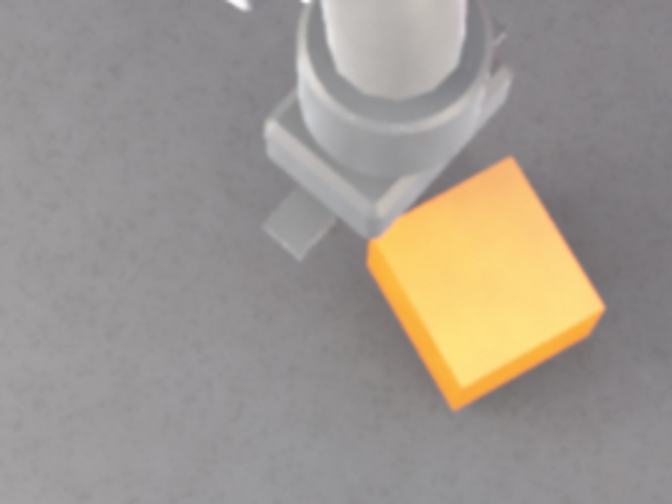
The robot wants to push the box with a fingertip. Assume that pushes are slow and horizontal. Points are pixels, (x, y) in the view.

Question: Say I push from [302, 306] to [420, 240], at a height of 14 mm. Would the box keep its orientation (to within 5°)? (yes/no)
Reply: no
